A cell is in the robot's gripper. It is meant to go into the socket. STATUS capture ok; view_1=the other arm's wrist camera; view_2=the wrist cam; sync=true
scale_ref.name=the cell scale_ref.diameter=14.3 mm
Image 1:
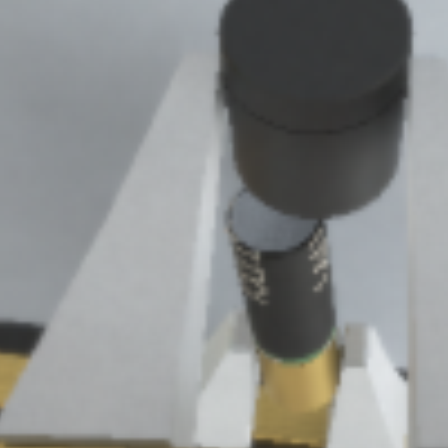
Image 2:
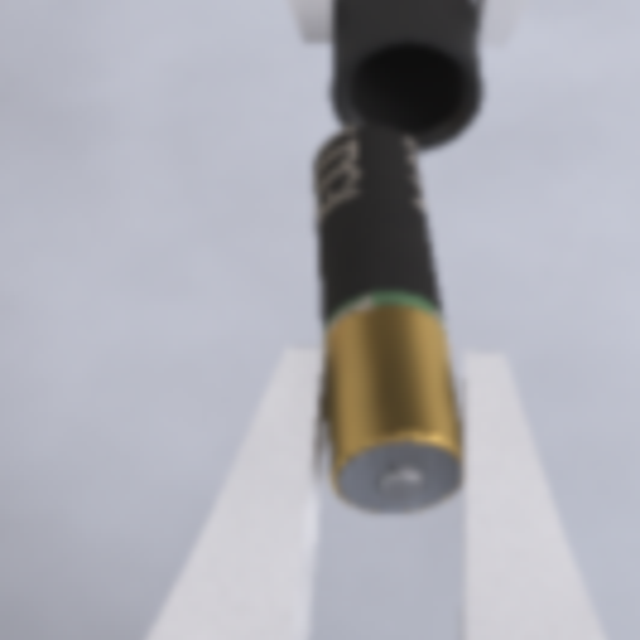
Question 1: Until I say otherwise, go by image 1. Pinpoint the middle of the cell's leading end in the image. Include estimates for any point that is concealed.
[274, 213]
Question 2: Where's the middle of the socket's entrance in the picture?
[316, 146]
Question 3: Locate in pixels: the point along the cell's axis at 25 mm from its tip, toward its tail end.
[290, 303]
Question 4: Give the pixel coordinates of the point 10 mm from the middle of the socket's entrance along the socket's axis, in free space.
[317, 187]
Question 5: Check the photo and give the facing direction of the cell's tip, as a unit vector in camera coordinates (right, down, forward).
[-0.06, -0.70, -0.72]
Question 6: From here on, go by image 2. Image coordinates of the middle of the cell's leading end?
[365, 165]
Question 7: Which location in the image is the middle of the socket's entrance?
[406, 97]
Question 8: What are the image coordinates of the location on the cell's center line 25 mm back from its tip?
[380, 301]
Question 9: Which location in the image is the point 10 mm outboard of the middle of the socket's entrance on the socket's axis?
[408, 145]
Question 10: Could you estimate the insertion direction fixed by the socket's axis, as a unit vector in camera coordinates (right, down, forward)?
[-0.01, -0.77, 0.63]
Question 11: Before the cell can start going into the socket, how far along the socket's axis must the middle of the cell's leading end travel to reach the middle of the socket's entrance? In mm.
15.5 mm
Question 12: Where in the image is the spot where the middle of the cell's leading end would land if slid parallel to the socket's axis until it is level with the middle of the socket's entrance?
[365, 89]
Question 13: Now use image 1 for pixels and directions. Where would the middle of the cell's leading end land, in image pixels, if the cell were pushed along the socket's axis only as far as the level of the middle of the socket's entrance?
[270, 153]
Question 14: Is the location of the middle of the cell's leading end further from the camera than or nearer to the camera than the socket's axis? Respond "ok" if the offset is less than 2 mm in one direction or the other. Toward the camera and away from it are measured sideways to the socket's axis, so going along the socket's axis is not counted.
ok
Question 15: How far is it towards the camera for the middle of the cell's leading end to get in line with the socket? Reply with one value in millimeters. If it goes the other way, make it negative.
-0.7
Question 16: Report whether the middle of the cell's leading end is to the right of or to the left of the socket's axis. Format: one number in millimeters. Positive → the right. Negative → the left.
-6.2
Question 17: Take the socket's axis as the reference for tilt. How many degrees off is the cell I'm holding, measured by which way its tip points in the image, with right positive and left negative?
-3°
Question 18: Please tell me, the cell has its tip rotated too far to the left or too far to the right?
Too far to the left.
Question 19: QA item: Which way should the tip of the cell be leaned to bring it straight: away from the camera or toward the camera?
The tip should be leaned 4° toward the camera.
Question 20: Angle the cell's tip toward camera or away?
toward
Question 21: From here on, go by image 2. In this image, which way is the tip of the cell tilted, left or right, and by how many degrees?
Left, 4 degrees
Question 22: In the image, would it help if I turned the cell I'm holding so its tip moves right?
Yes
